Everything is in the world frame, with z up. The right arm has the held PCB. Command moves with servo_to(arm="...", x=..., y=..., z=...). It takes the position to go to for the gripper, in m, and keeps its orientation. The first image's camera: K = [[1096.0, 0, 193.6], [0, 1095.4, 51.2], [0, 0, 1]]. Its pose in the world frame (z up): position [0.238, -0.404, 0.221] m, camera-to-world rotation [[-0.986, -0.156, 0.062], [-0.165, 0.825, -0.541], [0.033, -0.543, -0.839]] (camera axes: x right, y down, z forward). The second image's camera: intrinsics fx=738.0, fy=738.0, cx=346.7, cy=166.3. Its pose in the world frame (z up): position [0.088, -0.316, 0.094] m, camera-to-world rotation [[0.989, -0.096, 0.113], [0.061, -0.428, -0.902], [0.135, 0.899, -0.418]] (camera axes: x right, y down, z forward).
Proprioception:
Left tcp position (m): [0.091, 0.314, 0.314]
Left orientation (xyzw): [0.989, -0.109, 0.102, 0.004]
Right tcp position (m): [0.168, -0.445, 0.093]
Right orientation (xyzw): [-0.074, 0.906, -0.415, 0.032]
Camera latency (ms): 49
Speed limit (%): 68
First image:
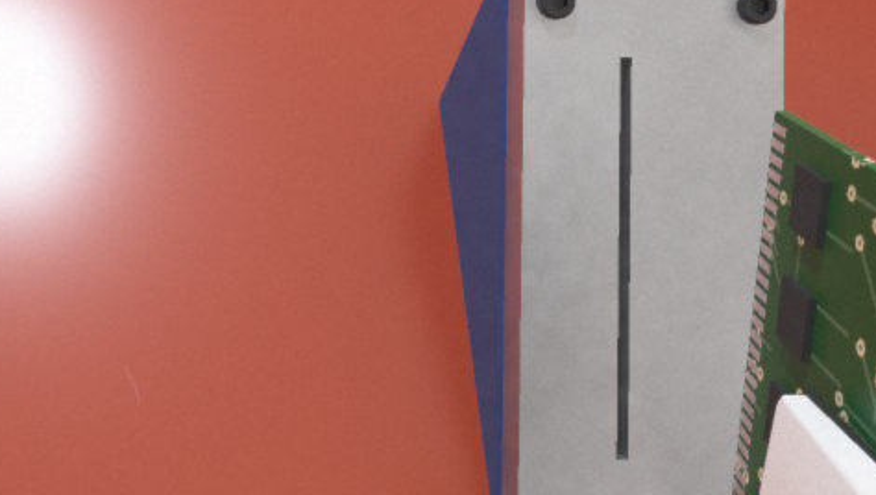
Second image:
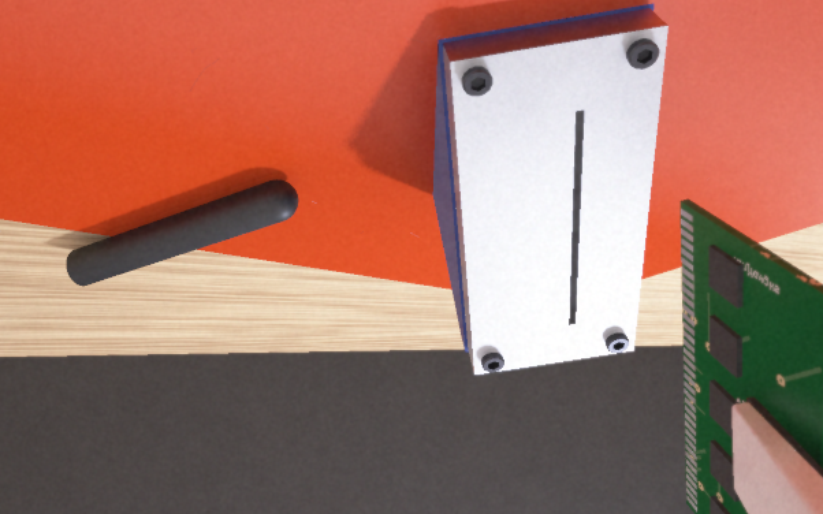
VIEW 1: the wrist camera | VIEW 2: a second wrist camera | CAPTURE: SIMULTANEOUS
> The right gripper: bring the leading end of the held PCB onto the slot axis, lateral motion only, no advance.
servo_to(arm="right", x=0.164, y=-0.452, z=0.097)
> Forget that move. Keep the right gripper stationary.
servo_to(arm="right", x=0.168, y=-0.445, z=0.093)
